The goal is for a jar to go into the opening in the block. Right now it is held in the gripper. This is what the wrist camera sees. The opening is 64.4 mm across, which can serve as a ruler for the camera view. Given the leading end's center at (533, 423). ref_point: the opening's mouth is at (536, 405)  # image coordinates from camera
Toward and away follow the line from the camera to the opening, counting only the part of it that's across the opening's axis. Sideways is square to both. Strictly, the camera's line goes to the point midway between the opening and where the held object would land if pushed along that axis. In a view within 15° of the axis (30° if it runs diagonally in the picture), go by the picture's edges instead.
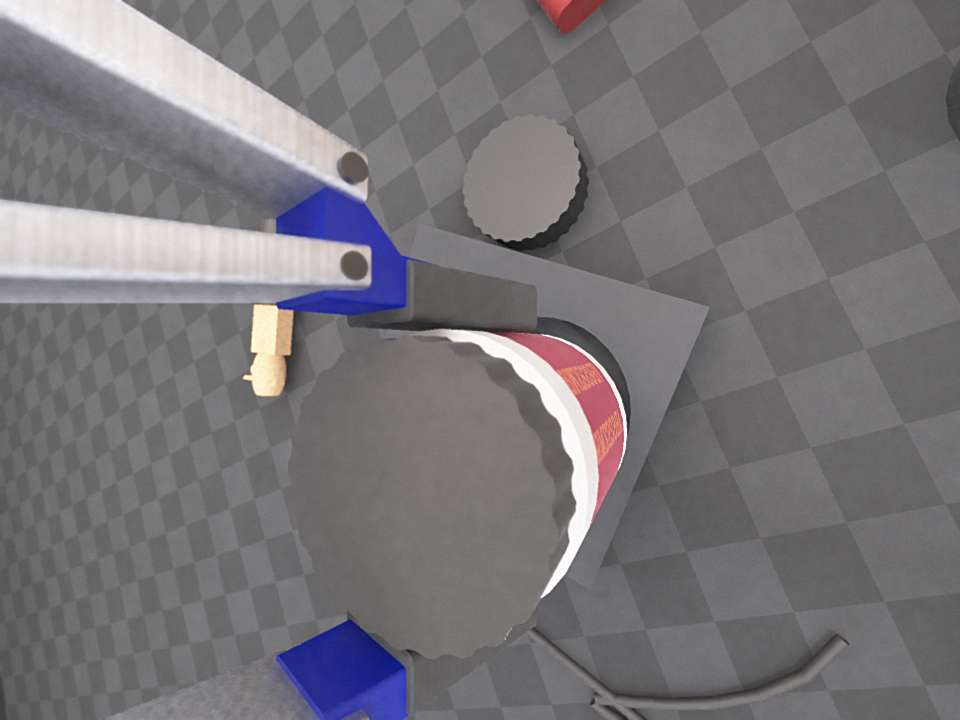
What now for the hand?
Shift the jar 5 mm toward the top of the picture. Then guide it straight in.
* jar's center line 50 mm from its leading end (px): (463, 462)
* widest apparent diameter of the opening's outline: 181 px
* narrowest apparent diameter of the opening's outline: 169 px
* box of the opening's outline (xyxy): [458, 317, 630, 495]
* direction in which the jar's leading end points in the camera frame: [0.43, -0.04, 0.90]
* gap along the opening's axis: 13 mm
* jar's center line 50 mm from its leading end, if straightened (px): (463, 453)
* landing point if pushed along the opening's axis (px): (544, 418)
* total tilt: 2 degrees
